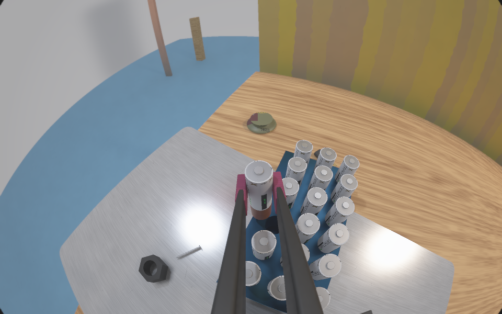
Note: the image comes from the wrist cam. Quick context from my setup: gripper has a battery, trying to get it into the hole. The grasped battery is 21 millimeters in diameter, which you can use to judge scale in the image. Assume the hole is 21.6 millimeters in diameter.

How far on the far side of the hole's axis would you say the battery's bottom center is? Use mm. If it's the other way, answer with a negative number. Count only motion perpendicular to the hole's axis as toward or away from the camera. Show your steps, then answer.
Bottom at [261, 210], hole at [274, 224]
Gap along the axis ≈ 10.9 mm
Pushed straight in, it lands at [261, 214]
Its miss has a component of 8.4 px away from the camera
Scale that way ≈ 0.84 px/mm
Offset = 8.4 / 0.84 = 10.0 mm
Answer: 10.0
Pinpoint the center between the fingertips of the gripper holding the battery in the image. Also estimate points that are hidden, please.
[259, 180]
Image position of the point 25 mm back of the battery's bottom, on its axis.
[260, 199]
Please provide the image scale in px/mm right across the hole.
0.9
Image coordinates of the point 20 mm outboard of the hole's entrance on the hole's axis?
[276, 217]
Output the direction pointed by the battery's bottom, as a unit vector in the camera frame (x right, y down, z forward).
[0.07, 0.66, 0.75]
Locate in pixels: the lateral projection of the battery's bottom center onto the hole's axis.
[275, 221]
